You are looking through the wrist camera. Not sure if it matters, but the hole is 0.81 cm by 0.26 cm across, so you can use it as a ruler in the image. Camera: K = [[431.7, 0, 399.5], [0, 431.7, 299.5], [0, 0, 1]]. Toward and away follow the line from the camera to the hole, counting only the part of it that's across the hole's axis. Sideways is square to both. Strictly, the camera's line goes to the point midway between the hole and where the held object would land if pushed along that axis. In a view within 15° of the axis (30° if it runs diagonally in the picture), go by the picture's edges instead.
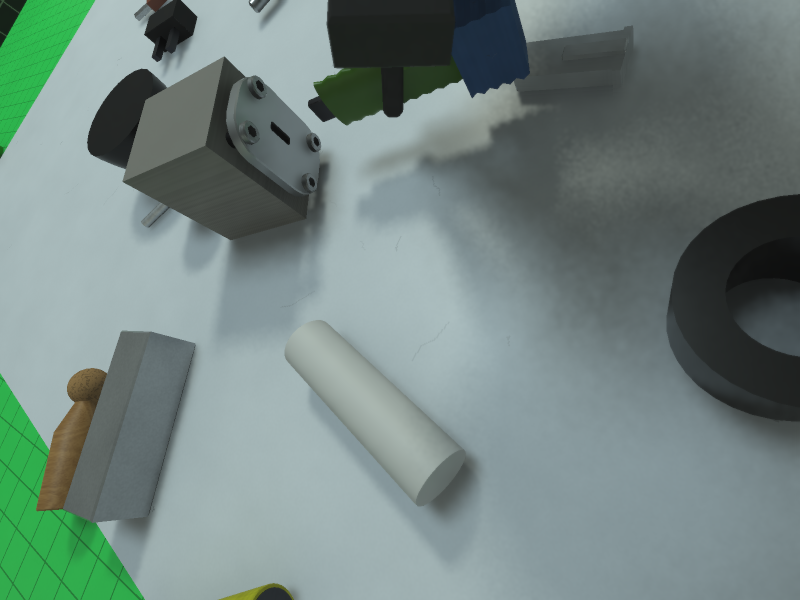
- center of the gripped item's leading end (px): x=315, y=111
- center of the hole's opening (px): x=280, y=133
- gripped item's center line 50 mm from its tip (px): x=473, y=44
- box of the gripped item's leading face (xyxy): [307, 99, 324, 123]
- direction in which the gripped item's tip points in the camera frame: [-0.89, 0.15, 0.44]
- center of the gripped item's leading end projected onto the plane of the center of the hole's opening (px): x=280, y=126
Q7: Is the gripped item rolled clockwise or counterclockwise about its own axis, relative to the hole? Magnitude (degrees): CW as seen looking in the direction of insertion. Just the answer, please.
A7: 0°
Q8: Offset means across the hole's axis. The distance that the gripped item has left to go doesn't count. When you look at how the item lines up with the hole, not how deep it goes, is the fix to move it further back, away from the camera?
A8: No
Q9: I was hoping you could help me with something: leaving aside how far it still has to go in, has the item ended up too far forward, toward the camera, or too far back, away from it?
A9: back
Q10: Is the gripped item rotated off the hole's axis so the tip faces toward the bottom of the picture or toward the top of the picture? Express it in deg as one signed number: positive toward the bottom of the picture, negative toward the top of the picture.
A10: 0
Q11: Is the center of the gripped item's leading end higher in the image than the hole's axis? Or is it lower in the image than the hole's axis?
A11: higher
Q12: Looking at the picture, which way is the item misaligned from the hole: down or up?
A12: Up
